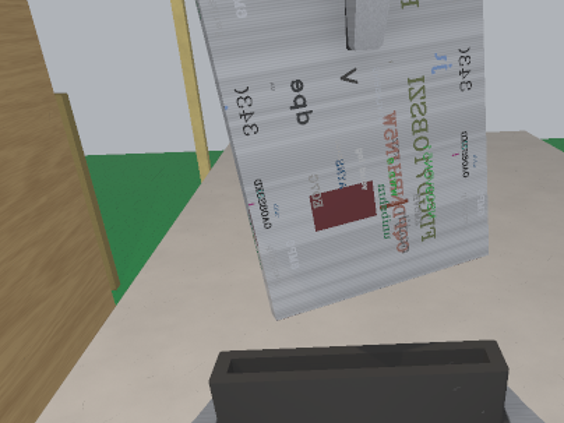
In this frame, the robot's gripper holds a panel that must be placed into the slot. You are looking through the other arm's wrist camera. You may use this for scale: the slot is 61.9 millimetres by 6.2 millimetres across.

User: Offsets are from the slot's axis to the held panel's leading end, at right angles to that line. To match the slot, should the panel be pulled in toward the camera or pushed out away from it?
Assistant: Pulled in
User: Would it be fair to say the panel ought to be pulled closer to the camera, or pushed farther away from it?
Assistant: pulled
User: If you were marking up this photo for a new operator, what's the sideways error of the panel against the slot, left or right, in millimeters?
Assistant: Right, 7.5 mm
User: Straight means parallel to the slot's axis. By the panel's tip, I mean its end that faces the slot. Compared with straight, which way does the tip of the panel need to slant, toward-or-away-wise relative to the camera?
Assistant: Away from the camera
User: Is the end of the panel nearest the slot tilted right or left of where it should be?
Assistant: right
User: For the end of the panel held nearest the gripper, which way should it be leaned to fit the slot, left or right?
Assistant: right
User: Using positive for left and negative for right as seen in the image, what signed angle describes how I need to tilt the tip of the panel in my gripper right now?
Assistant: 6°
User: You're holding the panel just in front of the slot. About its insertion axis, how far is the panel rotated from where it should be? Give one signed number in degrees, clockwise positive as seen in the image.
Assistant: -22°
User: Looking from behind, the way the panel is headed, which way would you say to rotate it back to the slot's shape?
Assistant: Clockwise.
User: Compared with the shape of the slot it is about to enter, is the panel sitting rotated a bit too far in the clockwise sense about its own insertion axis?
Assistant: No
